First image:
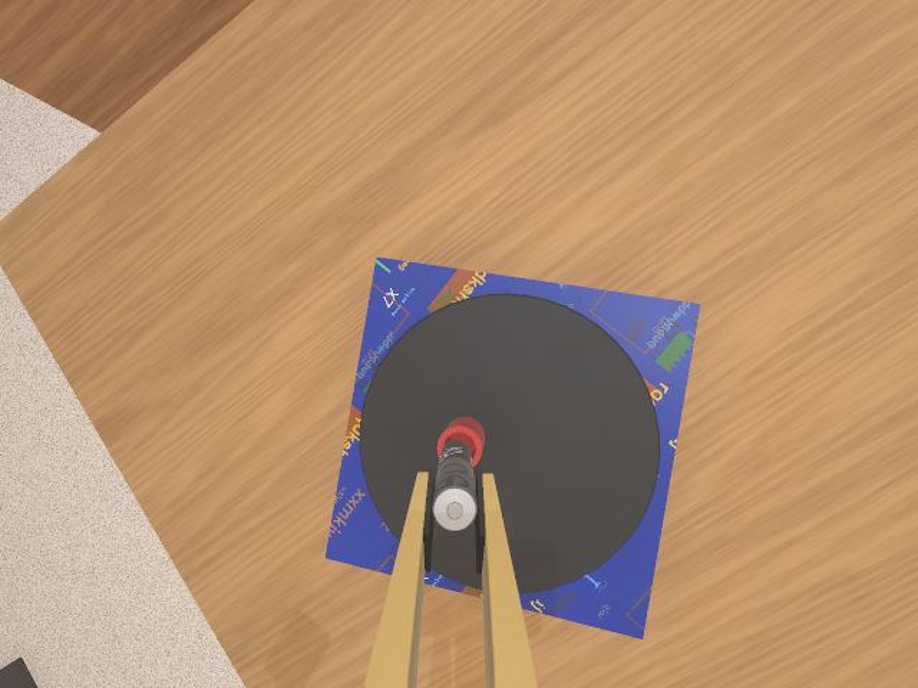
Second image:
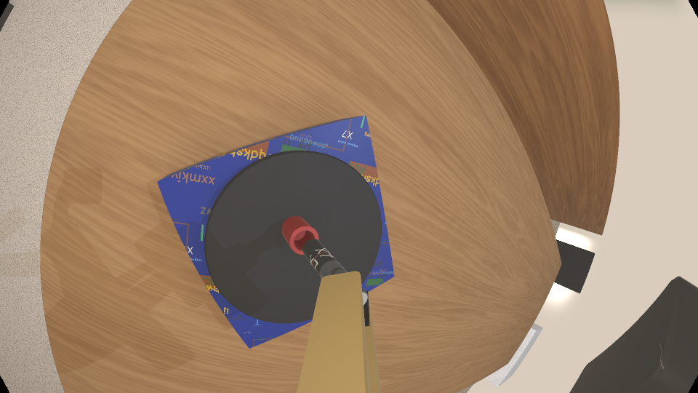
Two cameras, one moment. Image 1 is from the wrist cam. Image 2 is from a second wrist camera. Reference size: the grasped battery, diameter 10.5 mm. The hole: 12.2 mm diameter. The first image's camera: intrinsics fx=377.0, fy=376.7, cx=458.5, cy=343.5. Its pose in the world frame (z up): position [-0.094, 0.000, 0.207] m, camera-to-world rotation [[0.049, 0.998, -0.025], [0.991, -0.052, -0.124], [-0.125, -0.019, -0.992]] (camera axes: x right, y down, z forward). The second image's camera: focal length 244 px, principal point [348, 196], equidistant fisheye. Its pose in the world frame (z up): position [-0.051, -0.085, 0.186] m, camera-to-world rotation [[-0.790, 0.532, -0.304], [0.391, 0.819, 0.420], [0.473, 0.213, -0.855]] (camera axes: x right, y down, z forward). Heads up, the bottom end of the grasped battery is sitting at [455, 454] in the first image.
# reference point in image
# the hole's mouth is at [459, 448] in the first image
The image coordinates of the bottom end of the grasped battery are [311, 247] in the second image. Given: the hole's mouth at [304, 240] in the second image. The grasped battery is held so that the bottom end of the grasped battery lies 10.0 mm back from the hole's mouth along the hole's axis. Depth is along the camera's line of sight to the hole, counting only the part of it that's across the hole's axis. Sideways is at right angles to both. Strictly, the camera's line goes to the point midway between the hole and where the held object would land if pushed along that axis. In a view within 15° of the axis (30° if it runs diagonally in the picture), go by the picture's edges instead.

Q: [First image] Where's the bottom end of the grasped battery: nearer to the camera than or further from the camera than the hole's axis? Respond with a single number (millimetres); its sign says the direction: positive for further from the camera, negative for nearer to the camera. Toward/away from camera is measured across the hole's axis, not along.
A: -0.5

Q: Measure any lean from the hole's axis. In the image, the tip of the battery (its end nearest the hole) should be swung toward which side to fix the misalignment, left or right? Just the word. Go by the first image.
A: right

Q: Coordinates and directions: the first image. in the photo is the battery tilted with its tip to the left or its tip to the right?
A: left

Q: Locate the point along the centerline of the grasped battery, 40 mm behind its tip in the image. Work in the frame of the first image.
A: [454, 502]

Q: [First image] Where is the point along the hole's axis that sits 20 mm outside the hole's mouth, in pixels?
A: [451, 464]

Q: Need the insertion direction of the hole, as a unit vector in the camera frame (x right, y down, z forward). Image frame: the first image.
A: [0.13, 0.02, 0.99]

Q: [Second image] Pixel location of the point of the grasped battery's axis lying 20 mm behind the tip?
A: [328, 268]

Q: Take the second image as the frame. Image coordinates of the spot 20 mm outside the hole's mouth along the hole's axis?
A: [317, 256]

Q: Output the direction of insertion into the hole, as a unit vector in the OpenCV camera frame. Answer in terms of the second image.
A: [-0.47, -0.21, 0.86]

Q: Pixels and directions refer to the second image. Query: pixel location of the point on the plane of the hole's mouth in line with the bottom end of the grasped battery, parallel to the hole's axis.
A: [305, 240]

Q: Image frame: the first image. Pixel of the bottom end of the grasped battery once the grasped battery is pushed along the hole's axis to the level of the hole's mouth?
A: [459, 447]

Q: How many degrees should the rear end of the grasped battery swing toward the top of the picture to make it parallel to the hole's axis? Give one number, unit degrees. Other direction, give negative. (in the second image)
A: 7

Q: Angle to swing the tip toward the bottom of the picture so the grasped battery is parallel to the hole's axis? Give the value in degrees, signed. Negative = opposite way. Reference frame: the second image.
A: 7

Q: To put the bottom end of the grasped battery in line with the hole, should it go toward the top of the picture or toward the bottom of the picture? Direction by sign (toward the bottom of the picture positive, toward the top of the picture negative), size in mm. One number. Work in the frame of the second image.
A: 0.2
